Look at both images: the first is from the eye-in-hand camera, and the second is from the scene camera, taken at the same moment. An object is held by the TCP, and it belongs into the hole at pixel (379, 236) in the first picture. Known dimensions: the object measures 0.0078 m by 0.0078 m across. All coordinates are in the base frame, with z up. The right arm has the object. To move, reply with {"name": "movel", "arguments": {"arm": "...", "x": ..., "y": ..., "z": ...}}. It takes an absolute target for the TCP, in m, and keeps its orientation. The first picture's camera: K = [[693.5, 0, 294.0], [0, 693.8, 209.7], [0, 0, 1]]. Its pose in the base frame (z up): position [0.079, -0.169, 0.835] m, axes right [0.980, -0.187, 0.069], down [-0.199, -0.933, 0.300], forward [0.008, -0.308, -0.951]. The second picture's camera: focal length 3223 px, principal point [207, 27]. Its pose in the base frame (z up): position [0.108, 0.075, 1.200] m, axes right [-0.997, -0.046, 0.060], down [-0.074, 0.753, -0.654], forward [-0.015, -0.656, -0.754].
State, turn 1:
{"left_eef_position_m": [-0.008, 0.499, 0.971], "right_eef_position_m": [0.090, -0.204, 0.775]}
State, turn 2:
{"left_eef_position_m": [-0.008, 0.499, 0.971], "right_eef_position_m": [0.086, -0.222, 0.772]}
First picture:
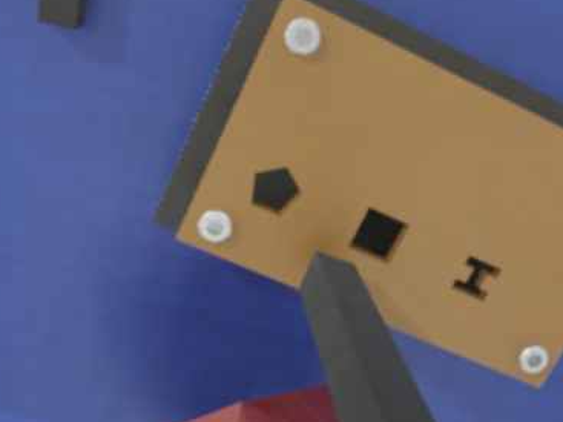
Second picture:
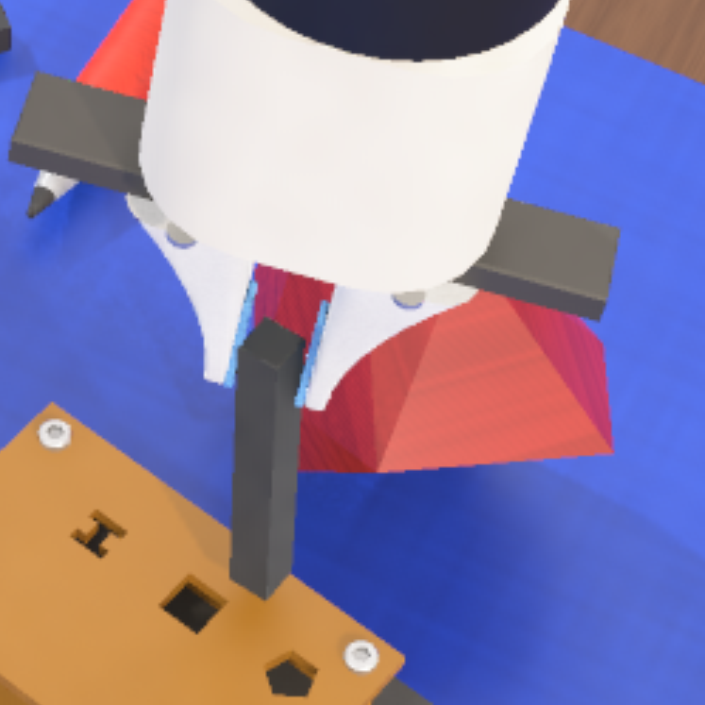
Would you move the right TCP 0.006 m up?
{"name": "movel", "arguments": {"arm": "right", "x": 0.086, "y": -0.222, "z": 0.778}}
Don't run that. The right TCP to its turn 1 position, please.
{"name": "movel", "arguments": {"arm": "right", "x": 0.090, "y": -0.204, "z": 0.775}}
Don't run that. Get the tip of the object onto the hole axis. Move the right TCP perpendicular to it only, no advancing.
{"name": "movel", "arguments": {"arm": "right", "x": 0.097, "y": -0.219, "z": 0.772}}
